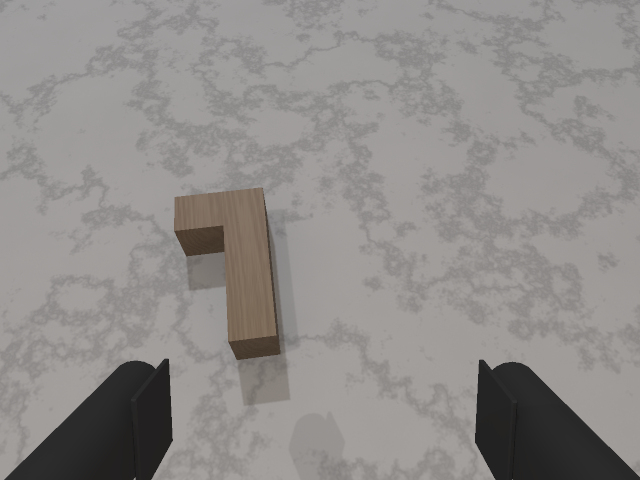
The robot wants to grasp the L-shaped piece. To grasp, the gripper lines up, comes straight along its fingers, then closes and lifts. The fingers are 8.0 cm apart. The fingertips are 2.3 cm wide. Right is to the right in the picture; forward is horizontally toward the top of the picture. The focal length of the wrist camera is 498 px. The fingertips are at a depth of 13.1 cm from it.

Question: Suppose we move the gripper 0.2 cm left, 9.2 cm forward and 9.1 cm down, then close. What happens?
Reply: A finger hits the L-shaped piece on the way in.

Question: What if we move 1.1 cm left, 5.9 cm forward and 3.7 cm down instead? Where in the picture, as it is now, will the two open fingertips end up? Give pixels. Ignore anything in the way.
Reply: [190, 266] and [397, 267]

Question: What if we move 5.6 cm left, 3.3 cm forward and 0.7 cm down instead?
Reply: [11, 296] and [270, 296]

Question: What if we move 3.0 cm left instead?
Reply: [59, 400] and [363, 401]

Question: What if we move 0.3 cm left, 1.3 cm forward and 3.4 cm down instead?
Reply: [195, 386] and [435, 387]

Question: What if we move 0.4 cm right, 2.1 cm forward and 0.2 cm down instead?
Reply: [198, 328] and [476, 328]

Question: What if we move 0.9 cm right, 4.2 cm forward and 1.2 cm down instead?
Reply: [227, 277] and [473, 278]
